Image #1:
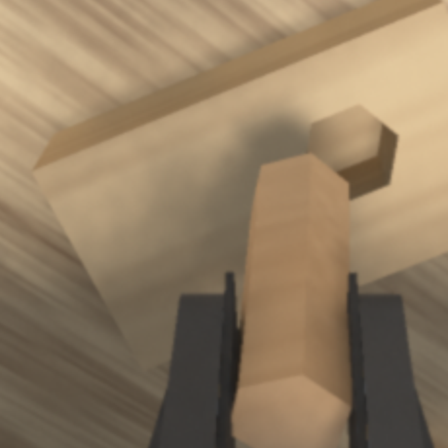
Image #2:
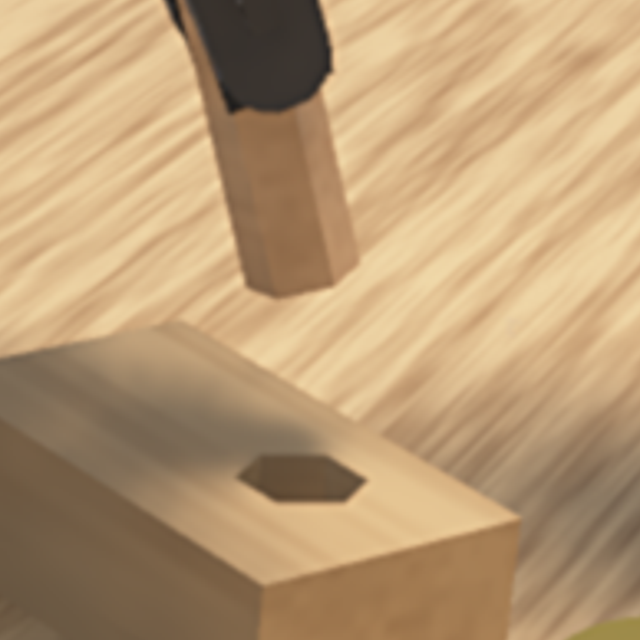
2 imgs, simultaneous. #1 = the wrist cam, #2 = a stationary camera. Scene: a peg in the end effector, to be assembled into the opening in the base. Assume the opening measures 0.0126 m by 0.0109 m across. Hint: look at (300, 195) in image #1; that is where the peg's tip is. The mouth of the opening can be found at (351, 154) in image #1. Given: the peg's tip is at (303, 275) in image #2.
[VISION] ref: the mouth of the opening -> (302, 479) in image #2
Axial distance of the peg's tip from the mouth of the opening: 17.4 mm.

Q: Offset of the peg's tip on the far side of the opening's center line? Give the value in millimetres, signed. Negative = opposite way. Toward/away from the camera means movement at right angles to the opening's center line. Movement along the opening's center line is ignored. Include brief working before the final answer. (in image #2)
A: Image #2: tip at (303, 275), opening at (302, 479)
Image #1: tip at (300, 195), opening at (351, 154)
Let g be the gap along the axis, d the offset away from image #2's camera, and s the offset to the right in image #2
s ≈ -1.7 mm
In image #2 it looks 18.8 mm out along the axis: 0.91 g + 0.41 d = 18.8
In image #1 it looks -6.6 mm across the axis (right is positive): -0.78 d + 0.62 s = -6.6
Solving: g = 17.5 mm, d = 7.1 mm
Final answer: 7.1
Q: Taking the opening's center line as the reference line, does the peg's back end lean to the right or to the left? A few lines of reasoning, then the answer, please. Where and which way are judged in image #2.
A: Tip at (303, 275)
10 mm back along its center line: (280, 177)
If it were straight, that would be at (312, 175)
The difference has a component of 31.8 px to the left
At about 10.96 px/mm, that's 31.8 / 10.96 = 2.9 mm
Its back end leans asin(2.9 / 10) = 17° that way, so its tip points to the right
Final answer: left
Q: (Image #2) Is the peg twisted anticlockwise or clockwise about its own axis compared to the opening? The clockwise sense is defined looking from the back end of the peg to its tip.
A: clockwise
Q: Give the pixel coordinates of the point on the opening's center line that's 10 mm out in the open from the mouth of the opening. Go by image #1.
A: (360, 179)
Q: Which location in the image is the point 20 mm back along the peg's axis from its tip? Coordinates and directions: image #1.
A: (294, 318)
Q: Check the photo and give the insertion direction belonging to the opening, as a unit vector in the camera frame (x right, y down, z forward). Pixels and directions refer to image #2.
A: [-0.13, 0.94, 0.33]
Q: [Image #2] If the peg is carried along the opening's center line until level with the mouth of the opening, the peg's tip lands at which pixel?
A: (286, 446)
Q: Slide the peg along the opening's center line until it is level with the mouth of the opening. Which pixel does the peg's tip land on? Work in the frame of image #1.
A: (291, 150)
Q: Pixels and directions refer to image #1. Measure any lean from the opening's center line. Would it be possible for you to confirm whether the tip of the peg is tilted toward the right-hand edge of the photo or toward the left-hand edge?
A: It is tilted toward the right-hand edge.
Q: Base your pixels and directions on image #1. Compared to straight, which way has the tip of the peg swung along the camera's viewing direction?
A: Toward the camera
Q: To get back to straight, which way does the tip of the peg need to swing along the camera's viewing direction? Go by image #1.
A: Away from the camera
